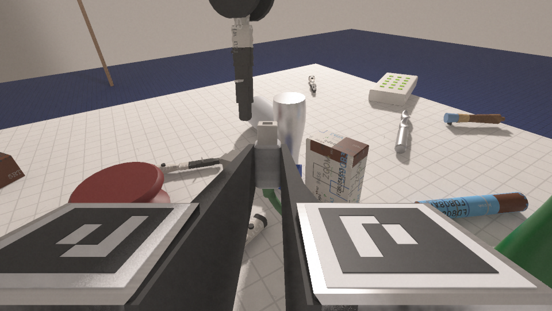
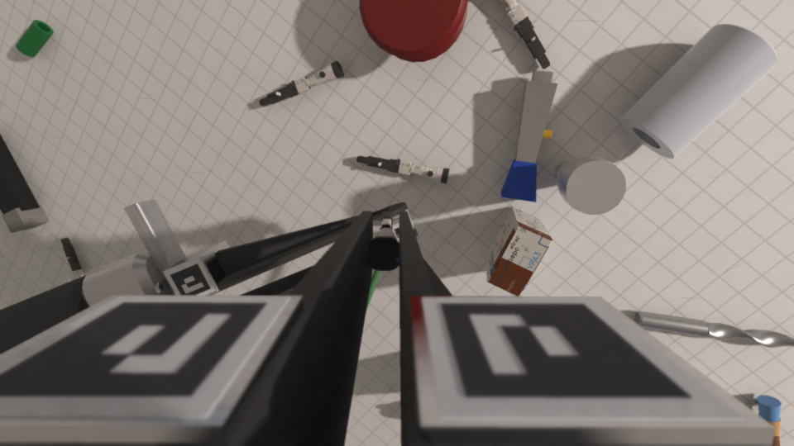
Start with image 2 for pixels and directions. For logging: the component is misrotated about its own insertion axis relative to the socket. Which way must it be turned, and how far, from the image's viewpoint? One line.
counterclockwise 22 degrees

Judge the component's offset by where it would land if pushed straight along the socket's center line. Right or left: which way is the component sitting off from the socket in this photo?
left

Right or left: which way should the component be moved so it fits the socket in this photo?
right

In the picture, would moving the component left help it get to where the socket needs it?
No

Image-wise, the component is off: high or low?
High
